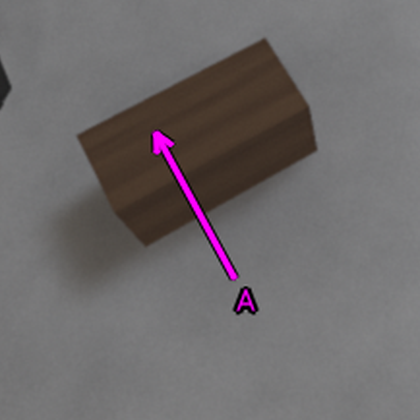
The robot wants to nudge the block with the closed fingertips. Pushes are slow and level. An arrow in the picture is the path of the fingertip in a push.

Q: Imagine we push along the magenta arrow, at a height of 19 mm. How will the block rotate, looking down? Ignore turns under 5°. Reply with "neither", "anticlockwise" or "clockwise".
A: clockwise

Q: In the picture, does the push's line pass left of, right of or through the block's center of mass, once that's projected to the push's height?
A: Left of it

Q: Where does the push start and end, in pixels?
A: From (233, 277) to (156, 134)
